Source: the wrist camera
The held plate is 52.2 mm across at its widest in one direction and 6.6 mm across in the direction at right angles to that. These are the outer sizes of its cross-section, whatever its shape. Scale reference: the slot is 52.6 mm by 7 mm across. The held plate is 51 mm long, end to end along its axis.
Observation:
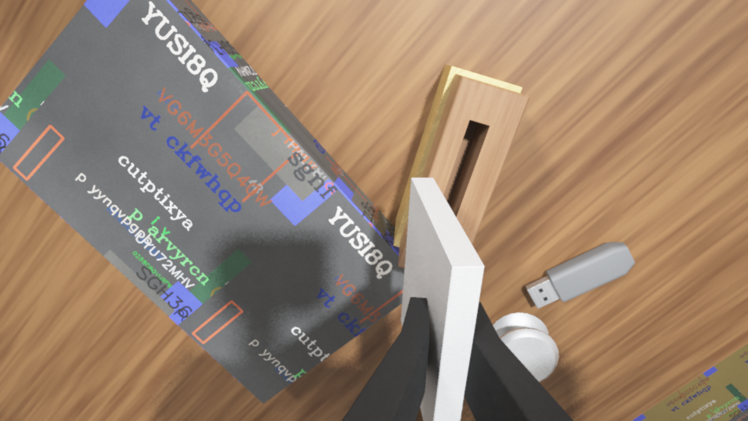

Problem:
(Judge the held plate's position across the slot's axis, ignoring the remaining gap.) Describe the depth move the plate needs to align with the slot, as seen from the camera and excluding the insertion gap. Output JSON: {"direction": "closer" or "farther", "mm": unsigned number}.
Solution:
{"direction": "closer", "mm": 12}
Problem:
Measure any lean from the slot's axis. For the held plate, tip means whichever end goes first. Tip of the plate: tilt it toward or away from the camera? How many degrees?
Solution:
Away, 8°
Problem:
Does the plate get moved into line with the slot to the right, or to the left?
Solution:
right
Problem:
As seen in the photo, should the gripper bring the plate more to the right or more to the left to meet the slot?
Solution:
It should bring it more to the right.
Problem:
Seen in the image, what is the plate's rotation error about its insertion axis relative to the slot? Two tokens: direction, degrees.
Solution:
anticlockwise 14
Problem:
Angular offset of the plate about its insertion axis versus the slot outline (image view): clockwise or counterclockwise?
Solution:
counterclockwise
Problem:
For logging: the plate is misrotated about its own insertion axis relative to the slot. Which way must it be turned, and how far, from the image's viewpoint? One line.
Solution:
clockwise 14 degrees
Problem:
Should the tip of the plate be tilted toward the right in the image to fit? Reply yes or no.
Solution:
yes
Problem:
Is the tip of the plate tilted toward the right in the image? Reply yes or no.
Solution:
no
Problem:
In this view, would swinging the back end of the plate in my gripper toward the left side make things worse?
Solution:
No
